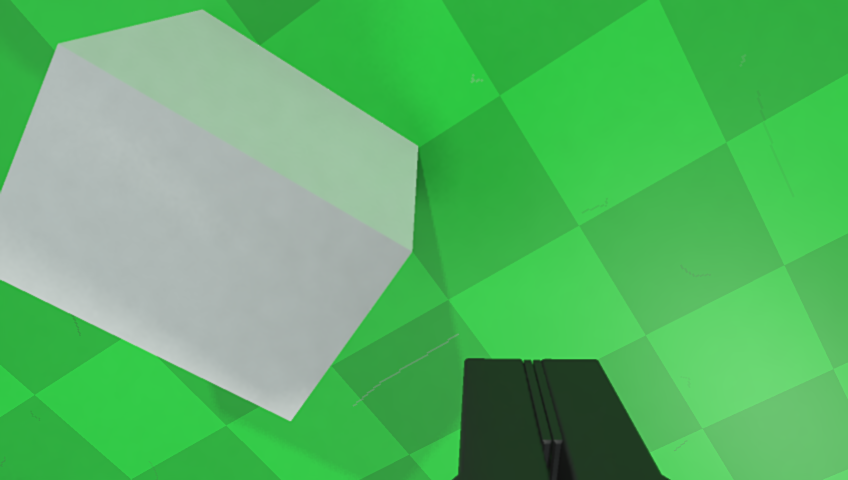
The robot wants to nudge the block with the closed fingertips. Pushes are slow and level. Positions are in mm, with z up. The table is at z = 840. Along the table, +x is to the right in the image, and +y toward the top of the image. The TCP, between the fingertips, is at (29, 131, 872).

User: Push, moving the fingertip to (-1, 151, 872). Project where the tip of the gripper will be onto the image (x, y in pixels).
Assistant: (332, 276)

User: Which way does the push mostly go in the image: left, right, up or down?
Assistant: left

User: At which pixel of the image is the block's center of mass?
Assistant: (241, 193)

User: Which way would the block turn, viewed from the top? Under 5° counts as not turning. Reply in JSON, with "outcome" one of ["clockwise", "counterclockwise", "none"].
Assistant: {"outcome": "none"}
